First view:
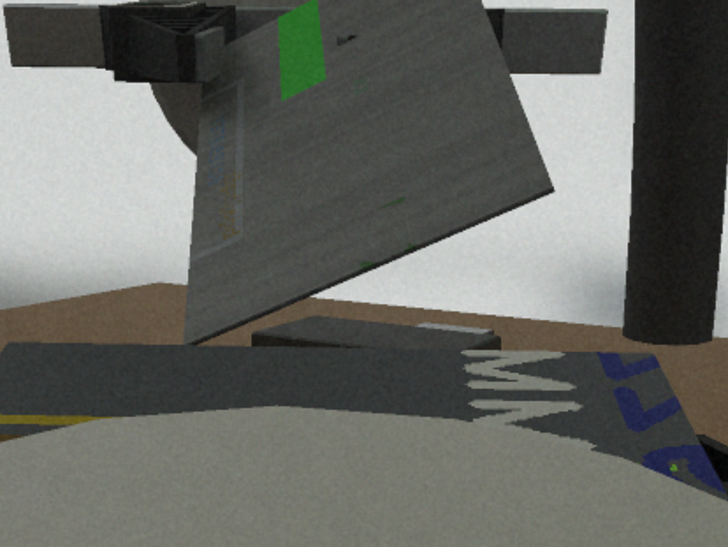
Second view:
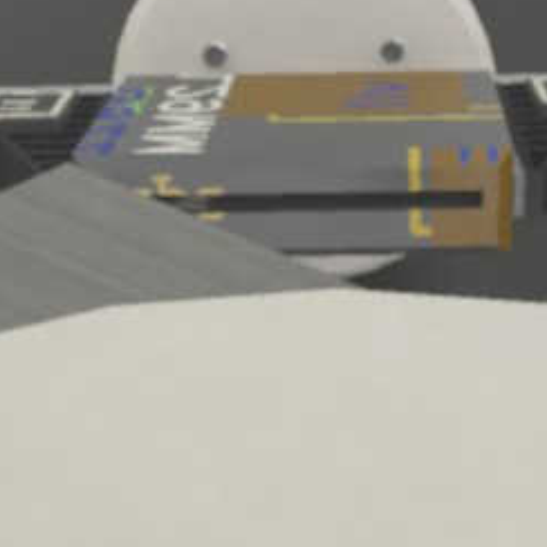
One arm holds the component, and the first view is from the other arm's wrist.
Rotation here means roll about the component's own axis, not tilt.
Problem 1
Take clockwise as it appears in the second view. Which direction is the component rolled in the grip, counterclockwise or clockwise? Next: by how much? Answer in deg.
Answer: Clockwise, 25°
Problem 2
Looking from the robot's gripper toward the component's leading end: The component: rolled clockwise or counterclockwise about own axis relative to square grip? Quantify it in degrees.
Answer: Clockwise, 25°
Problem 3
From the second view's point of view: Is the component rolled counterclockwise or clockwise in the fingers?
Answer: Clockwise
